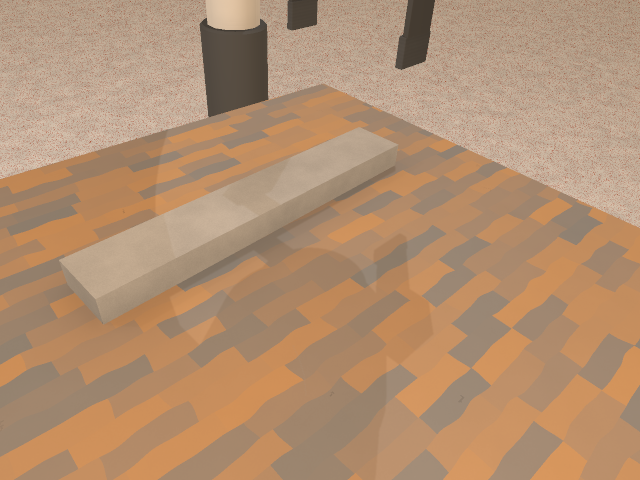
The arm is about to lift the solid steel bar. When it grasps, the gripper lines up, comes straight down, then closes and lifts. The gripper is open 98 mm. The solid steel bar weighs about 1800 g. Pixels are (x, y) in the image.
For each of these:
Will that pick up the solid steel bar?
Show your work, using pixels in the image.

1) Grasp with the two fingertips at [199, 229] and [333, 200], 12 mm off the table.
Way in: a finger hits the solid steel bar at [192, 210].
Answer: No
